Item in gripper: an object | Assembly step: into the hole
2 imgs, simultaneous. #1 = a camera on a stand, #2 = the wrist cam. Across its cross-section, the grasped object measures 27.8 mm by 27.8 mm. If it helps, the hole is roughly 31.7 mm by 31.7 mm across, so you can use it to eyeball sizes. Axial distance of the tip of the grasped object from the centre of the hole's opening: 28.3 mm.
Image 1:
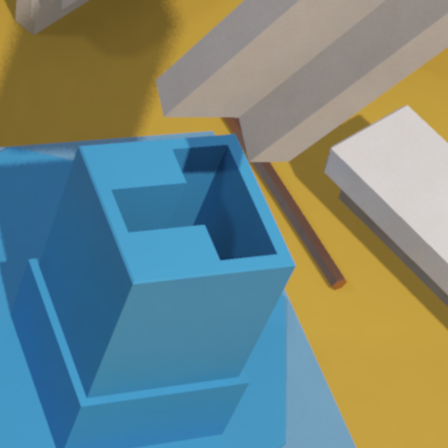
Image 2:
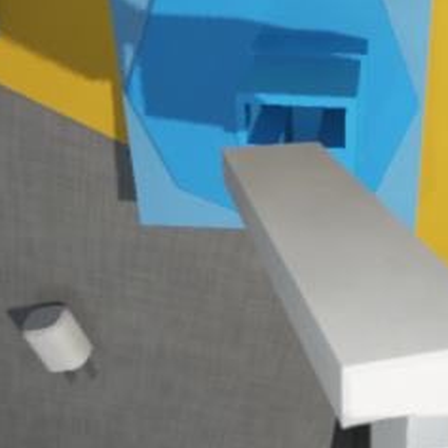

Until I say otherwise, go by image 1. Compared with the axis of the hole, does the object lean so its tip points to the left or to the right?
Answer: left

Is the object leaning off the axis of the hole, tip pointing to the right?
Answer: no

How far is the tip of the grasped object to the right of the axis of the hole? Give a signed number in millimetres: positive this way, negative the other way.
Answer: -2.7

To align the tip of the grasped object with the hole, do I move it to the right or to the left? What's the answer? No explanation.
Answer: right

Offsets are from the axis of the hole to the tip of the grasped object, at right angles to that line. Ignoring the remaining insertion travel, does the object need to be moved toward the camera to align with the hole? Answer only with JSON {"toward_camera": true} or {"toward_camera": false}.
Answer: {"toward_camera": true}

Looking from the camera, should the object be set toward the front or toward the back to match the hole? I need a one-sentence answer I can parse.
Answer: It should be set toward the front.

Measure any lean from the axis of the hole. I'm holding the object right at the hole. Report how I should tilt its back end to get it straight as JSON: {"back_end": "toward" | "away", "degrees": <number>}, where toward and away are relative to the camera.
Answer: {"back_end": "away", "degrees": 11}
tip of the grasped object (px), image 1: (215, 101)
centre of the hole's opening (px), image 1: (186, 204)
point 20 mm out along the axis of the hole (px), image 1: (212, 142)
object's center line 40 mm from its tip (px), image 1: (321, 13)
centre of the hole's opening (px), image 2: (296, 152)
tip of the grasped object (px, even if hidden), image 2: (272, 190)
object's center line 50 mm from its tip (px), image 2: (314, 255)
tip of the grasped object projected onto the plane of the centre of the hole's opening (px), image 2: (284, 153)
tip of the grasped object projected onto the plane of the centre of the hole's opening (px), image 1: (179, 190)
